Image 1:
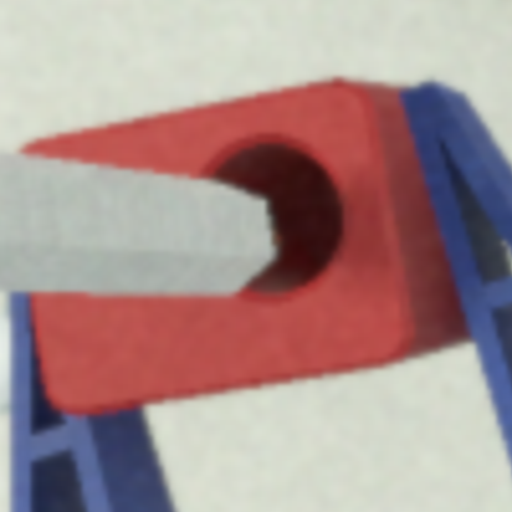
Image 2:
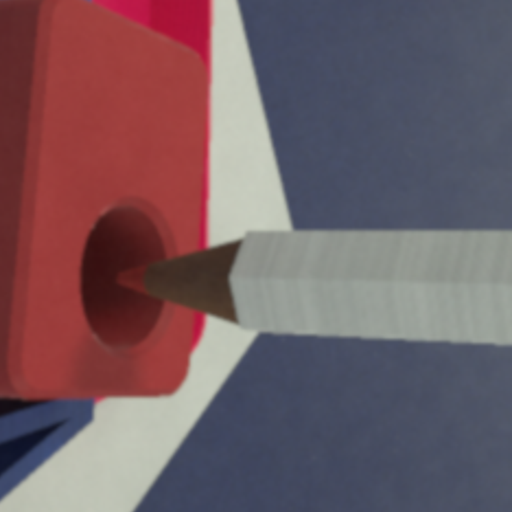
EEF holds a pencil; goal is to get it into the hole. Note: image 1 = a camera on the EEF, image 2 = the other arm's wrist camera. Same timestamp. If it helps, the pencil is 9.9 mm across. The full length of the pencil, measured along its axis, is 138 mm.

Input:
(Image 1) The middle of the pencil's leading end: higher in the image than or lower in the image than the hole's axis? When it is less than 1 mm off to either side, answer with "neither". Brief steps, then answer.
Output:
Leading end at (274, 241), hole at (268, 218)
Gap along the axis ≈ 0.2 mm
Pushed straight in, it lands at (275, 241)
Its miss has a component of 23.6 px down in the image
Scale that way ≈ 10.9 px/mm
Offset = 23.6 / 10.9 = 2.2 mm
Final answer: lower

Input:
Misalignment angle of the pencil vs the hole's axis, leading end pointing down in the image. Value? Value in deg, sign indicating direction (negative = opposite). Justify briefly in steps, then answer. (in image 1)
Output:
Leading end at (274, 241)
50 mm back along its center line: (67, 225)
If it were straight, that would be at (70, 260)
The difference has a component of 34.7 px up in the image
At about 13.67 px/mm, that's 34.7 / 13.67 = 2.5 mm
Its back end leans asin(2.5 / 50) = 3° that way, so its leading end points down in the image
Final answer: +3
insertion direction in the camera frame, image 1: [0.36, 0.02, 0.93]
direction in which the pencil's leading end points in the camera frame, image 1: [0.37, 0.07, 0.93]
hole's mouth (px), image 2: (133, 277)
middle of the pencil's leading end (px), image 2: (120, 278)
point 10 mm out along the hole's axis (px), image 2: (219, 278)
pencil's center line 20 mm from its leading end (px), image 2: (309, 283)
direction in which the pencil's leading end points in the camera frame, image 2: [-0.90, 0.01, 0.44]
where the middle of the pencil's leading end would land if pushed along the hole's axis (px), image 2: (118, 278)

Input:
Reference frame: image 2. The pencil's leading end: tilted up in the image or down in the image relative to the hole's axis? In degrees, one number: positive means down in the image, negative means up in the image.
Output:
-1

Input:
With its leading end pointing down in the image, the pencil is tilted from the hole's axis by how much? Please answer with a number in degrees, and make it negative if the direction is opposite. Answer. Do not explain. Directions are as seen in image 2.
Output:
-1
